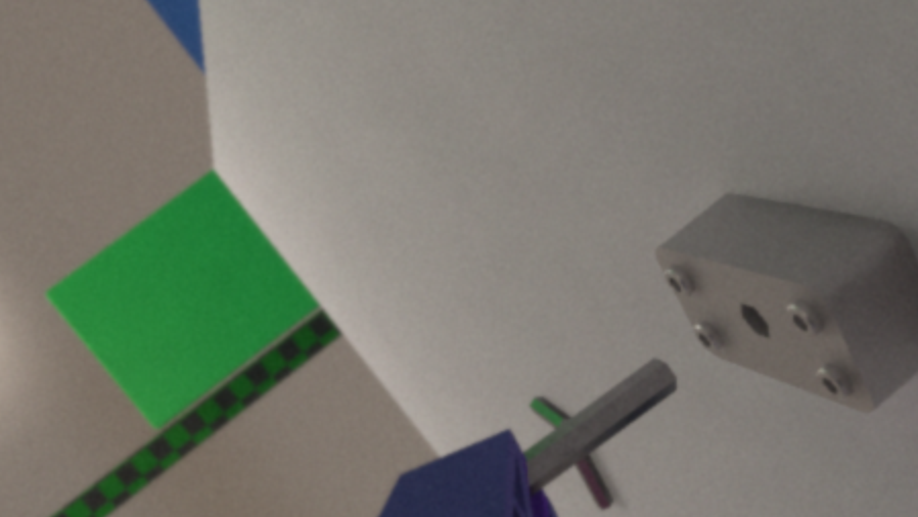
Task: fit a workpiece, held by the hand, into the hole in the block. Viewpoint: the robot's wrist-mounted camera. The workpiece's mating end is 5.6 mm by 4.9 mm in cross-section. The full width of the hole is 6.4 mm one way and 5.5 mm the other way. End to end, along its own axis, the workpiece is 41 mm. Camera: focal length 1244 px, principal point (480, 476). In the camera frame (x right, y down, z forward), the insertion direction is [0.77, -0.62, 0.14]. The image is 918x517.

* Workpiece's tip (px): (667, 372)
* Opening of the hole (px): (755, 320)
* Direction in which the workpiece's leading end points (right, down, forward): [0.80, -0.58, 0.17]
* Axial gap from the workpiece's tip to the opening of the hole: 14 mm
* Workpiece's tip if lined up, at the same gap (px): (682, 380)
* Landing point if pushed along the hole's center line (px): (739, 313)
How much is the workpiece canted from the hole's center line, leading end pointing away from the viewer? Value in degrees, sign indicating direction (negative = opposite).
2
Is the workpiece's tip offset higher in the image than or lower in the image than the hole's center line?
Higher
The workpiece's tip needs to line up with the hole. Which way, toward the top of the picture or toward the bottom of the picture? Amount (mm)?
Down, 2 mm
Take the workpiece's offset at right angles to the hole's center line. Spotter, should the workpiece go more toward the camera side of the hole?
Yes
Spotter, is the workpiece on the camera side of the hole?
No
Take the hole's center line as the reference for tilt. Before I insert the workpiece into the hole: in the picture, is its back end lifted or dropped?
Lifted
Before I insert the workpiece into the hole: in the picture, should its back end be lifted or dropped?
Dropped
